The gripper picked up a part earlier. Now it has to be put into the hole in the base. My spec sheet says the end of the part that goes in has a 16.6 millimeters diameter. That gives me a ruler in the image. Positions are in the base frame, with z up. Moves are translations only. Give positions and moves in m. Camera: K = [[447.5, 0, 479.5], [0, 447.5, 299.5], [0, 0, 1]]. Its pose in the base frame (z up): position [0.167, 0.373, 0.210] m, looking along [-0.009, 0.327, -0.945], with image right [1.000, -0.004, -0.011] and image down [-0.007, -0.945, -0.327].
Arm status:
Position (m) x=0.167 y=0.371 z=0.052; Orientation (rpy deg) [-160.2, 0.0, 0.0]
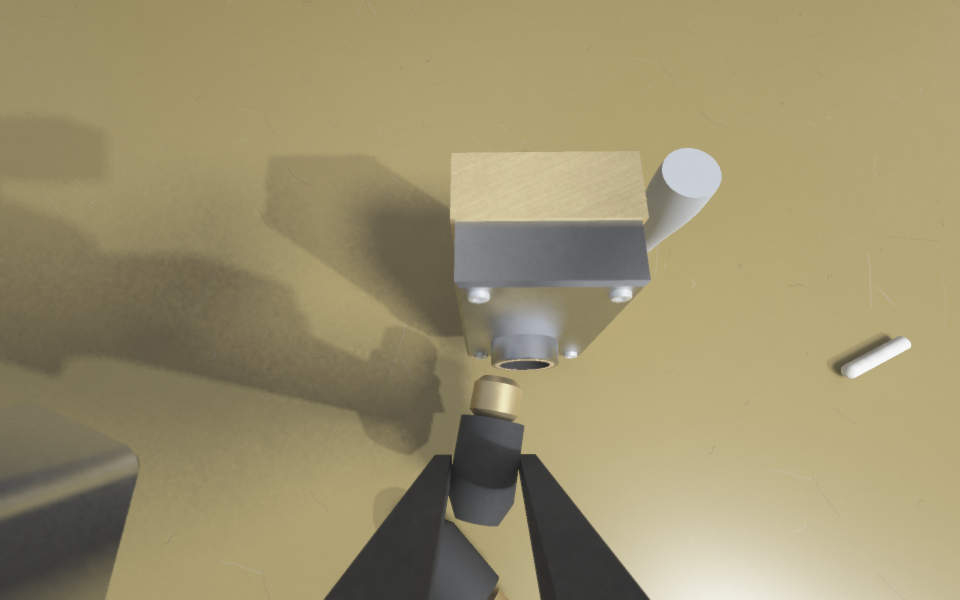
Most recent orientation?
[-160.2, 0.0, 0.0]
